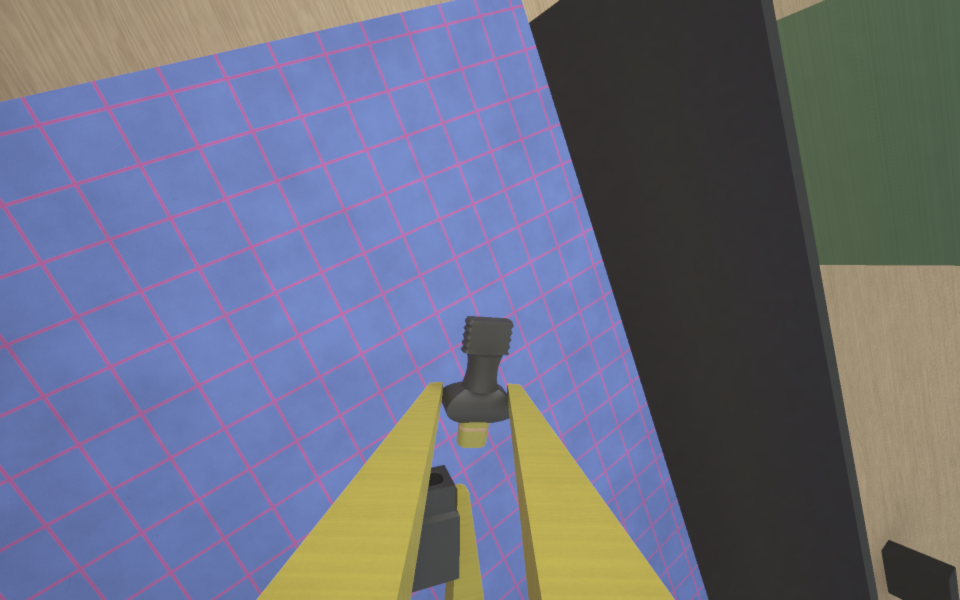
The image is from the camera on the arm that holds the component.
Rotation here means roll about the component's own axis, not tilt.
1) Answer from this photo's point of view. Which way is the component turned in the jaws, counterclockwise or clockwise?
counterclockwise
